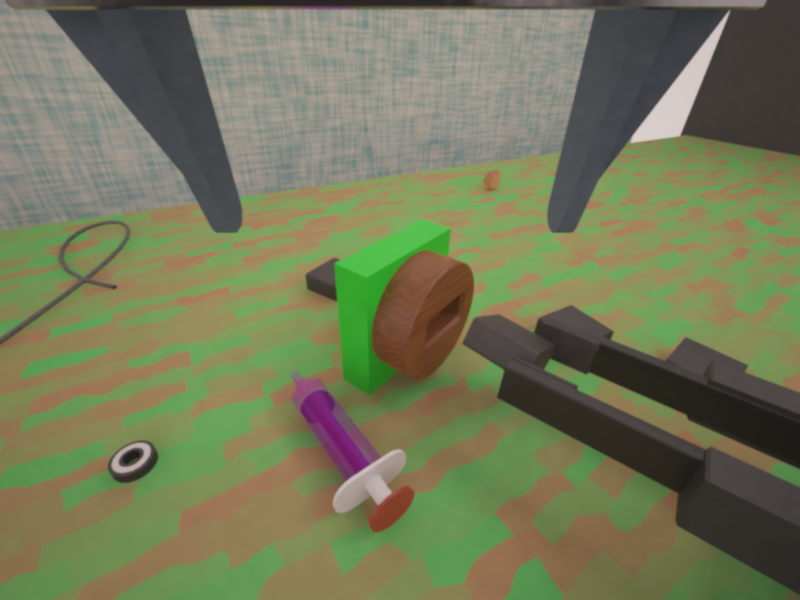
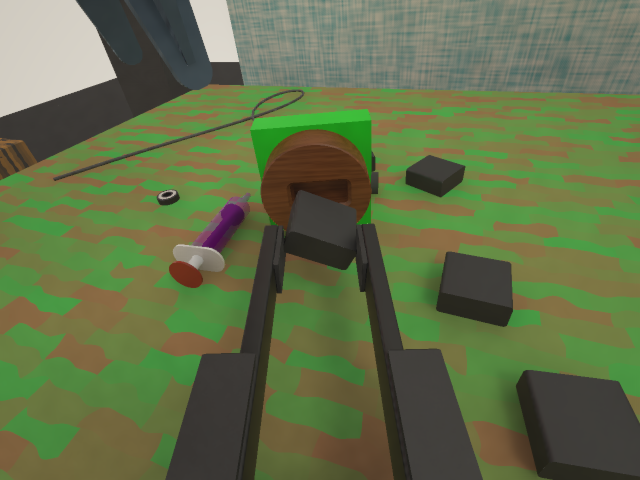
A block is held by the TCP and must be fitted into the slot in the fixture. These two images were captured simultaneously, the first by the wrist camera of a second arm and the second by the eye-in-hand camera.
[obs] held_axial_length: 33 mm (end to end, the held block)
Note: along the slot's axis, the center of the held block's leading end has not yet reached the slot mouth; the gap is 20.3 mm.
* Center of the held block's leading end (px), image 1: (482, 328)
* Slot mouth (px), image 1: (445, 319)
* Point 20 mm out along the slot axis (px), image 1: (478, 334)
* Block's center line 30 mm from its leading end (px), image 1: (534, 358)
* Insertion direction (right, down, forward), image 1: [-0.80, -0.35, 0.48]
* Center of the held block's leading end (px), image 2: (323, 209)
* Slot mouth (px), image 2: (319, 195)
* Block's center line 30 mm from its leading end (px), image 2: (319, 246)
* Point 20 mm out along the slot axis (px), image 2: (319, 213)
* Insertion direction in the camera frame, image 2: [-0.02, -0.62, 0.79]
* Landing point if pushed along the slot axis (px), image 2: (323, 190)
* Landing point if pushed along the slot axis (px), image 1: (448, 313)
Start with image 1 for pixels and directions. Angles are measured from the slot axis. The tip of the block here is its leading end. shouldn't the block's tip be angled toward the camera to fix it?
yes
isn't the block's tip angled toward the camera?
no
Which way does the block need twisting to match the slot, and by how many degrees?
Counterclockwise, 25°
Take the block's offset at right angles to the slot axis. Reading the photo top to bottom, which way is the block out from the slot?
Toward the top
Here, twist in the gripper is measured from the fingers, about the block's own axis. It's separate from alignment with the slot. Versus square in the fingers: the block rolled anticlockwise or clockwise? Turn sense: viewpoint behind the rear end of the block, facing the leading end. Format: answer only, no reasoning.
Clockwise
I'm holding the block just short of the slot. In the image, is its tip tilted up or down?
Up
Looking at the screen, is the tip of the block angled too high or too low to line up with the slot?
Too high
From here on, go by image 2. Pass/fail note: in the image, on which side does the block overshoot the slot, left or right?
Right
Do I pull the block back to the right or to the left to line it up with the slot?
left
